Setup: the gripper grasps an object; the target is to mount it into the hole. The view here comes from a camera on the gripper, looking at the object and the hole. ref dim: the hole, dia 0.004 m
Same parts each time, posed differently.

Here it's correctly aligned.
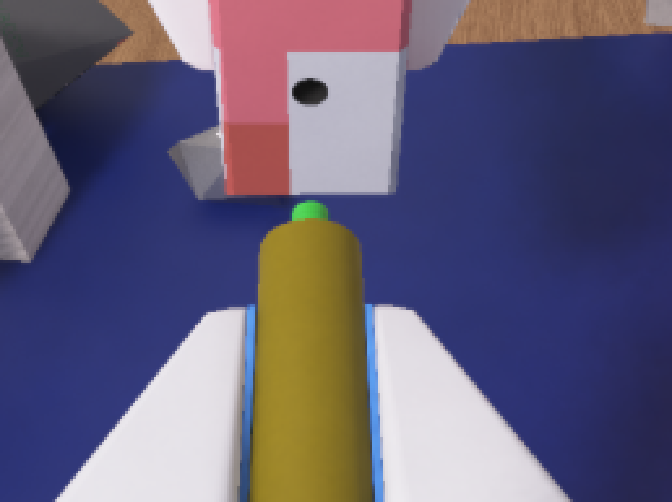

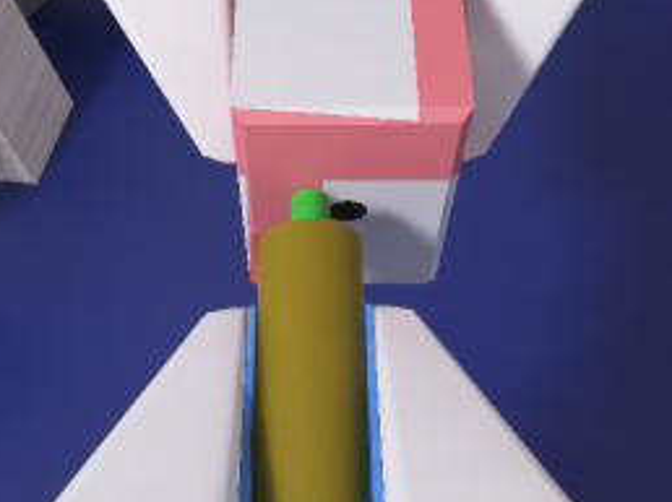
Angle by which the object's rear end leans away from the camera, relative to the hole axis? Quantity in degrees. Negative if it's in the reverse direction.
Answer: 0

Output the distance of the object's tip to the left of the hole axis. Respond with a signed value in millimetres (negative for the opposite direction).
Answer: 3

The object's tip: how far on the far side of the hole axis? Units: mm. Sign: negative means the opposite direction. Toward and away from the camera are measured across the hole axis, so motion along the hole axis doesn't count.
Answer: -3

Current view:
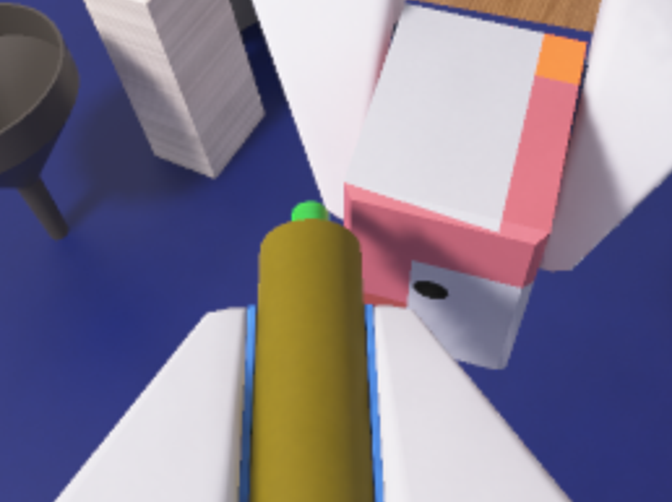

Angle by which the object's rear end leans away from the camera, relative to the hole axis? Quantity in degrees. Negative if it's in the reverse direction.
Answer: -13

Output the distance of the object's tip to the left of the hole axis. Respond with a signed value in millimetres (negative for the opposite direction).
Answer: 14

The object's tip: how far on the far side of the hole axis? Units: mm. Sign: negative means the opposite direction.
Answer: -15

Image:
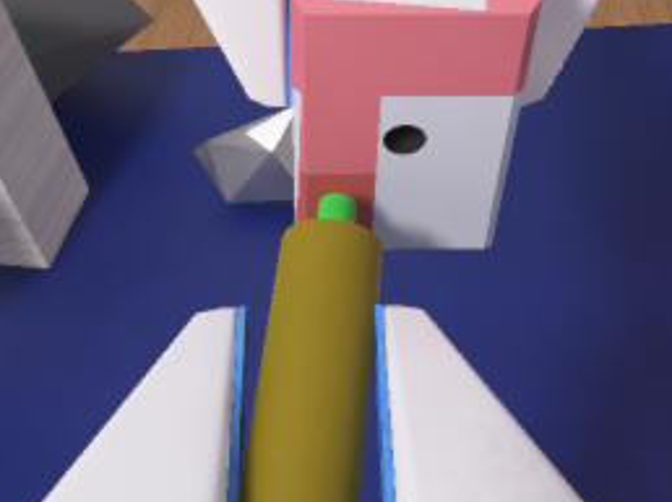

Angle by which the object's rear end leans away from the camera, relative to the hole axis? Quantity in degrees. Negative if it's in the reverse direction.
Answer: 5

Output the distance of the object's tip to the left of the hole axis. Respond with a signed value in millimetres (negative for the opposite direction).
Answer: 7

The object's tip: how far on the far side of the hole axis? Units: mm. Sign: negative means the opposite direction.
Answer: 6

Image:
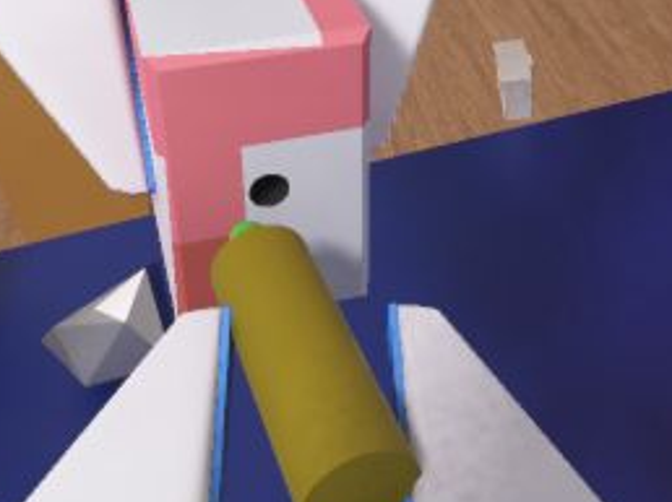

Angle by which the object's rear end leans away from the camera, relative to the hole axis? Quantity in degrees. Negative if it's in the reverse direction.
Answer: 0

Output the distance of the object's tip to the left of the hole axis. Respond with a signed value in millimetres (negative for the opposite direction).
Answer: 3

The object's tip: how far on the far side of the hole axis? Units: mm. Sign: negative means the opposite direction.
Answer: 3

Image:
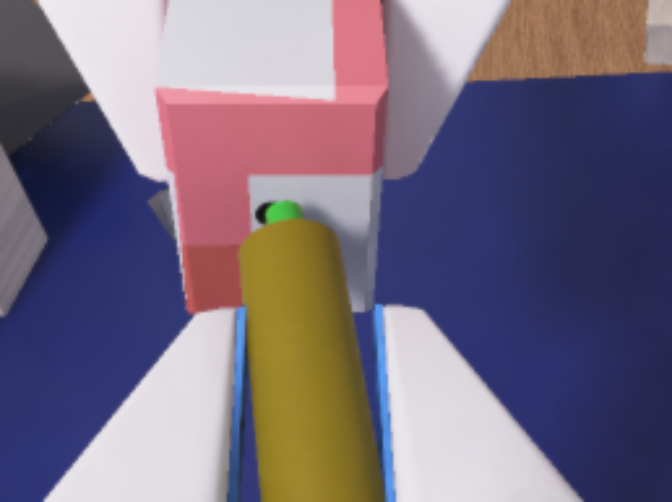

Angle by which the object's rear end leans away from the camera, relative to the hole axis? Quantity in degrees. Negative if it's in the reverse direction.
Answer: 1

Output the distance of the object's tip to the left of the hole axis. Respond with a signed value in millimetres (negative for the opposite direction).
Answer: -1

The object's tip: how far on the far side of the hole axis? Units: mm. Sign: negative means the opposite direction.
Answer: -3
